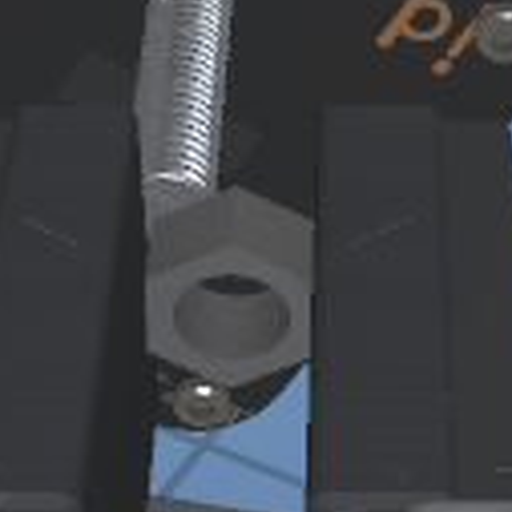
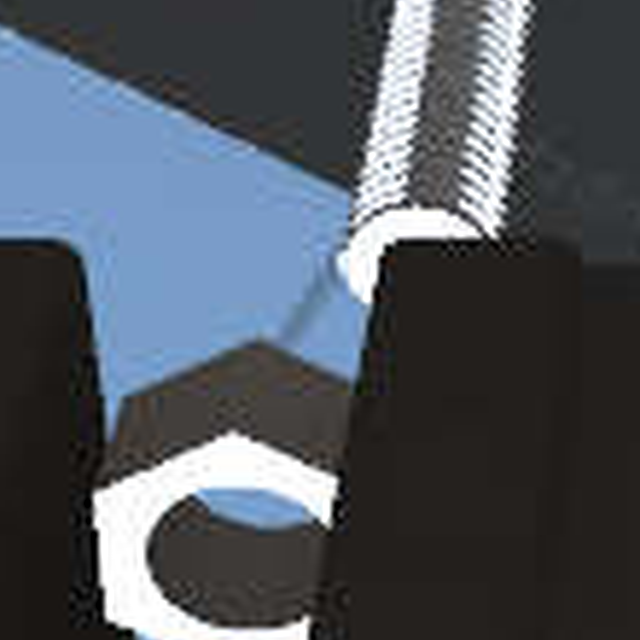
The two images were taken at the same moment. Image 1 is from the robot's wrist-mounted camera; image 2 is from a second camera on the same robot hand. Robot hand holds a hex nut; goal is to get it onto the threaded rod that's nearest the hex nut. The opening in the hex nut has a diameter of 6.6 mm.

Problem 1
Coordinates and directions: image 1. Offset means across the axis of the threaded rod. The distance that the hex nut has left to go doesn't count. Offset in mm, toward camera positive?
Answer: 3 mm

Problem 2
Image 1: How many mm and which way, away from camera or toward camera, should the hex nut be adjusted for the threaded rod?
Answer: 3 mm away from the camera.

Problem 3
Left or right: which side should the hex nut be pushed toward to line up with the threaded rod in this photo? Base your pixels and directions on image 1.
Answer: left

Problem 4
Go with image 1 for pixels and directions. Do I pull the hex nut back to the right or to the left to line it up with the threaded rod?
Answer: left

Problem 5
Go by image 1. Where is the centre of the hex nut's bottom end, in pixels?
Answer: x=236, y=254

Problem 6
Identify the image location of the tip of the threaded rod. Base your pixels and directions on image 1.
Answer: x=165, y=211

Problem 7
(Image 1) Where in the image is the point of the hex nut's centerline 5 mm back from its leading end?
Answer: x=231, y=316

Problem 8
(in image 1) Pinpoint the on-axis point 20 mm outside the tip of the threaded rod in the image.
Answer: x=135, y=465

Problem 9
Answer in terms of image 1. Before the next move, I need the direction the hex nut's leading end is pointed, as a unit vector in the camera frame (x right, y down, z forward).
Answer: [0.00, -0.53, 0.85]

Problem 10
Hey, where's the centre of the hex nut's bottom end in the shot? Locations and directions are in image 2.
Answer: x=266, y=455

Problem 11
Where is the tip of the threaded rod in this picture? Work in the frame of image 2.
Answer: x=419, y=267

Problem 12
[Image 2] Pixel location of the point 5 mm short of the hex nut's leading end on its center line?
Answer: x=243, y=557

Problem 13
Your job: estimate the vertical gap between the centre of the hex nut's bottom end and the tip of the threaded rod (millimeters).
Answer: 7 mm

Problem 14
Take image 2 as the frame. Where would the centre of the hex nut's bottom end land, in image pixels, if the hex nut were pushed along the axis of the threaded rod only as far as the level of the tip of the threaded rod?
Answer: x=294, y=328

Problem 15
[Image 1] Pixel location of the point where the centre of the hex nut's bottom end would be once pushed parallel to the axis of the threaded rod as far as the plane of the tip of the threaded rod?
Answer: x=242, y=176

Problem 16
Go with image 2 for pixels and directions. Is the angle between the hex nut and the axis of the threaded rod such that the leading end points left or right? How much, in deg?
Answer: 0 degrees

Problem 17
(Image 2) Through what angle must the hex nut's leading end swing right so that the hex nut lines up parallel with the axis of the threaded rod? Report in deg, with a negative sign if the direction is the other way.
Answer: 0

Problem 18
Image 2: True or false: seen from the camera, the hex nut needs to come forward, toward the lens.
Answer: True

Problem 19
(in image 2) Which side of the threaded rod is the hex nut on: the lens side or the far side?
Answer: the far side
